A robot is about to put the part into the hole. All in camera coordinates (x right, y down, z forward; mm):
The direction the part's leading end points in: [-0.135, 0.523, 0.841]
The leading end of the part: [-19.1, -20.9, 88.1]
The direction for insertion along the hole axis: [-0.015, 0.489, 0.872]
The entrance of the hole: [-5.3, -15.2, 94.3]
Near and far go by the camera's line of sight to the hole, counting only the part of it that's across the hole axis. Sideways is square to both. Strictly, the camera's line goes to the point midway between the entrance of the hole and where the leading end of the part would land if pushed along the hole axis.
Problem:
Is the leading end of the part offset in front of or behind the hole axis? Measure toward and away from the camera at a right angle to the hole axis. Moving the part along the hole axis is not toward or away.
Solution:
Behind
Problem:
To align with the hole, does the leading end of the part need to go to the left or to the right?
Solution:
Right
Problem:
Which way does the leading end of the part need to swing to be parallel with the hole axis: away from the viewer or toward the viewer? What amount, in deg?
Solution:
1 deg away
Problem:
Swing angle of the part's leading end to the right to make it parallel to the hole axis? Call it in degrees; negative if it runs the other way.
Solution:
7
